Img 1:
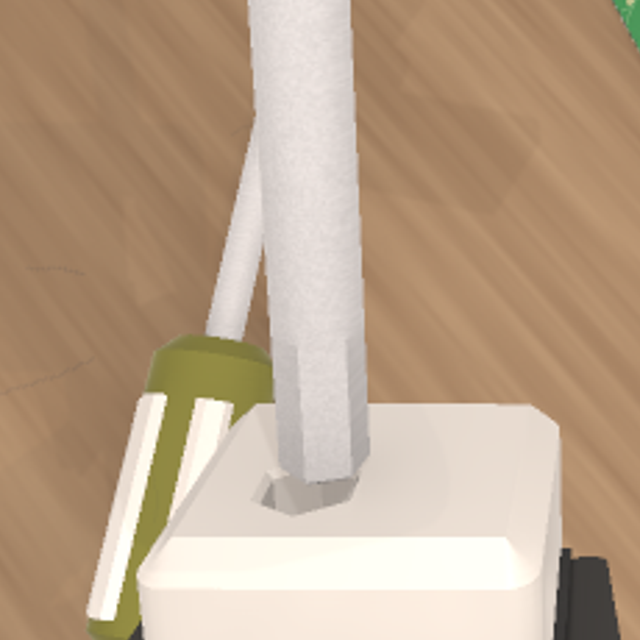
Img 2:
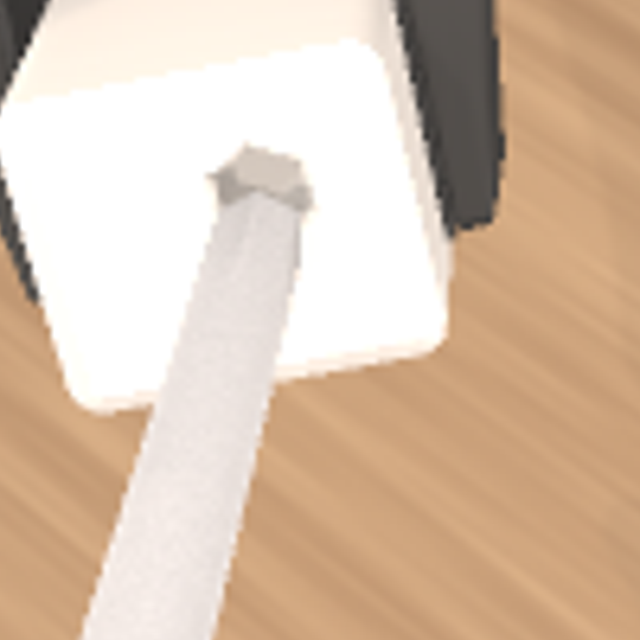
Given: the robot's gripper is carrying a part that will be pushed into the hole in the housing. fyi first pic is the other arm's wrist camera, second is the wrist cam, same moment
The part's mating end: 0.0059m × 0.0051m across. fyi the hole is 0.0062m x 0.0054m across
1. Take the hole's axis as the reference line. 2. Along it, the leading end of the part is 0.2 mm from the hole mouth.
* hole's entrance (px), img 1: (307, 485)
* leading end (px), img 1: (325, 465)
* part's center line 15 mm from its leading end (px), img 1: (313, 254)
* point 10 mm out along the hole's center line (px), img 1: (296, 343)
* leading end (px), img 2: (259, 232)
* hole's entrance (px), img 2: (261, 196)
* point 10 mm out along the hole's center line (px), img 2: (246, 267)
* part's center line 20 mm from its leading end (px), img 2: (218, 381)
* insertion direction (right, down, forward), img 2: [-0.01, -0.39, 0.92]
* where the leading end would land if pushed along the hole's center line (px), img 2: (260, 230)
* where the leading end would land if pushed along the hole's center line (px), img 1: (325, 468)
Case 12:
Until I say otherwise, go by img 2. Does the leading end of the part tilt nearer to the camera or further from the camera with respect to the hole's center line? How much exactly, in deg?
0°
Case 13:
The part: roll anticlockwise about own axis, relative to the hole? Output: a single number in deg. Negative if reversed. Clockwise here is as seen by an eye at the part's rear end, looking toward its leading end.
-11
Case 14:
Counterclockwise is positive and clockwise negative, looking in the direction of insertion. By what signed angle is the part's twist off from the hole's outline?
-11°
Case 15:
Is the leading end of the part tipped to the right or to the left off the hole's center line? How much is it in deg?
1° right
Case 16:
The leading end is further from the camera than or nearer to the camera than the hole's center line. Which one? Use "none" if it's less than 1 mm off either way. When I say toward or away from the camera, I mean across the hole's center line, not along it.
further
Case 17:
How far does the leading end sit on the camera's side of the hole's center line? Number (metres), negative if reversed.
-0.002
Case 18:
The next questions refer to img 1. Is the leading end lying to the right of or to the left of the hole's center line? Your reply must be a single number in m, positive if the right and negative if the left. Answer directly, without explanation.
0.001
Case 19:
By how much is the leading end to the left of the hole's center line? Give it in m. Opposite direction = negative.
-0.001
